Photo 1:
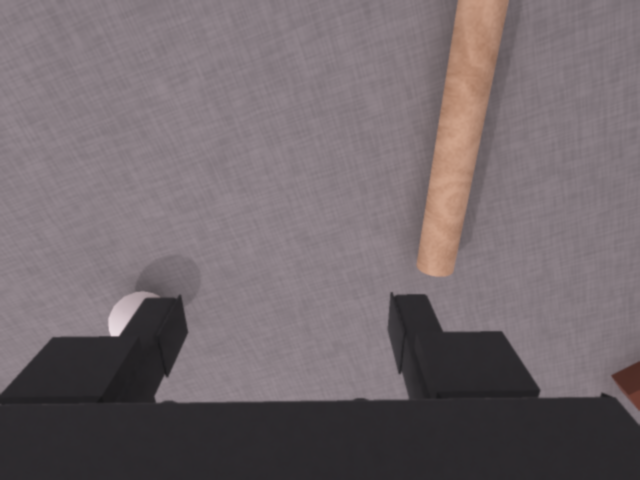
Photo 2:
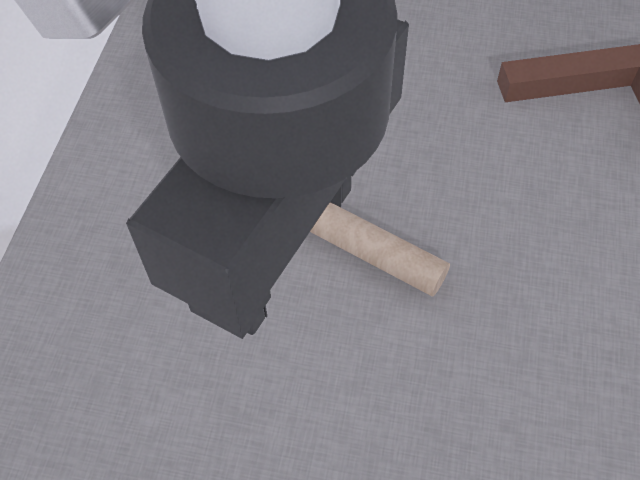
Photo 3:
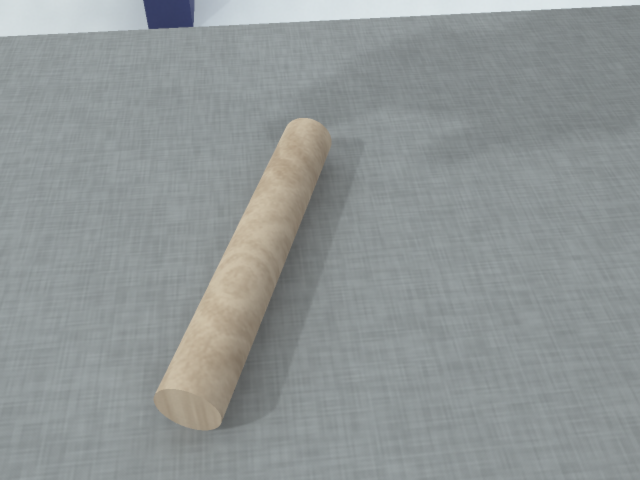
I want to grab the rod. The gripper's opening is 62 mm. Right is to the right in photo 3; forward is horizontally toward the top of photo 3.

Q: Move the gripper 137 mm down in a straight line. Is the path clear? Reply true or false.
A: false
